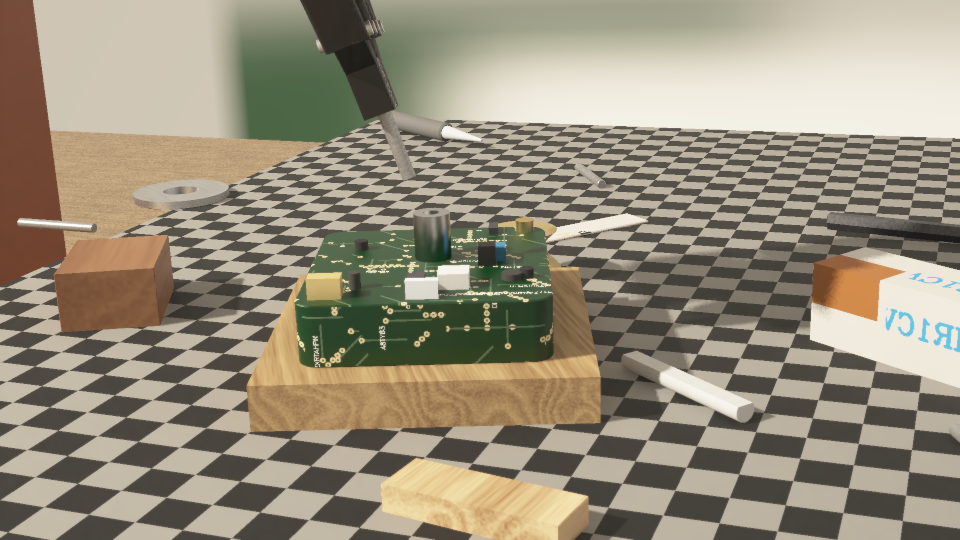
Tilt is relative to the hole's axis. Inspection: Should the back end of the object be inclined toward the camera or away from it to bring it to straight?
The back end should be inclined 7.0° toward the camera.
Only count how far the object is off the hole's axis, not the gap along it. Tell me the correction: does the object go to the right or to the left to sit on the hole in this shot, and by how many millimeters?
To the right, 6.7 millimeters
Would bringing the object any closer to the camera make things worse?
Yes
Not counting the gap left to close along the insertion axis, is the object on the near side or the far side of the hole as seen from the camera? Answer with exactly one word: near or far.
near
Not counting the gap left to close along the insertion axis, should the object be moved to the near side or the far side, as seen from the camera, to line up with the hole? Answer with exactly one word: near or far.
far
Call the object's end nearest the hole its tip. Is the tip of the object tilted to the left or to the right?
The tip is tilted to the right.
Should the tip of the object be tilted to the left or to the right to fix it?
The tip should be tilted to the left.
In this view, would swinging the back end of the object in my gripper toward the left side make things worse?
Yes
